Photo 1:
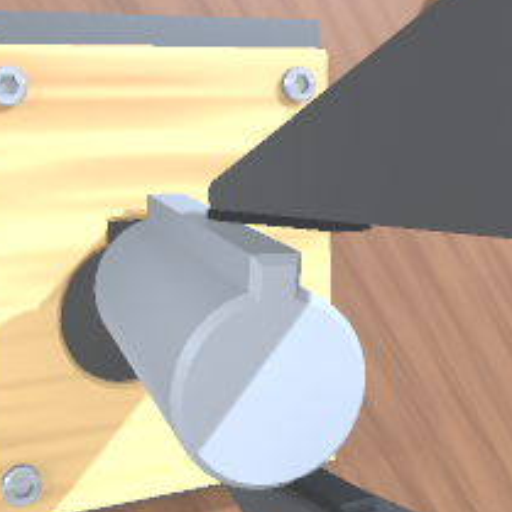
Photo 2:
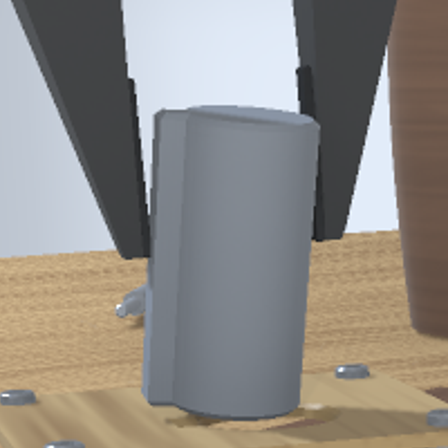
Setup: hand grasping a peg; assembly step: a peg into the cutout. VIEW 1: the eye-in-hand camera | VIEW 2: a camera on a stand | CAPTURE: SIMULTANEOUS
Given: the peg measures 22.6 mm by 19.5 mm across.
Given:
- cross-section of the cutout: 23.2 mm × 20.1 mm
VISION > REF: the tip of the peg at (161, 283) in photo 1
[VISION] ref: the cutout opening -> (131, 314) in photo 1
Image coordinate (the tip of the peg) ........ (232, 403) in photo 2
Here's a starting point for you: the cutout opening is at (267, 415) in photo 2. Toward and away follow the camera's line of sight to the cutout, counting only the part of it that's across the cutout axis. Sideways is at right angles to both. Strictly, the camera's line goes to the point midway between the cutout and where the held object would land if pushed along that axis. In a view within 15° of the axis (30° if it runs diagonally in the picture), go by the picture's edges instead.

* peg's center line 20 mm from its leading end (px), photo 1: (204, 325)
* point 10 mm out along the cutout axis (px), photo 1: (156, 329)
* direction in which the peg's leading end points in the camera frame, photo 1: [-0.26, -0.12, 0.96]
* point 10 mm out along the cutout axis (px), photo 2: (265, 346)
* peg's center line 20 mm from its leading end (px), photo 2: (240, 266)
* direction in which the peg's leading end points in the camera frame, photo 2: [-0.08, 0.94, 0.34]
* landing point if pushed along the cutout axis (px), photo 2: (232, 413)
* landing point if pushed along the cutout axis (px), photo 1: (158, 281)

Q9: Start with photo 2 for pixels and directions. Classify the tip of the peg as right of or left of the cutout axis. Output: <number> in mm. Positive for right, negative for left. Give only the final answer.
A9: -5.0

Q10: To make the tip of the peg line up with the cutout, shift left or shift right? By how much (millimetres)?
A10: 5.0 mm right

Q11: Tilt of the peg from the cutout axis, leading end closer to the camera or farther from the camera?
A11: farther

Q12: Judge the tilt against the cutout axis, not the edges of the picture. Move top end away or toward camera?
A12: away

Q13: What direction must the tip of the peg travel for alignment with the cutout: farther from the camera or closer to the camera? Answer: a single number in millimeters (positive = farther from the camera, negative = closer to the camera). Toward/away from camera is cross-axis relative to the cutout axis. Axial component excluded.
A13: -3.1
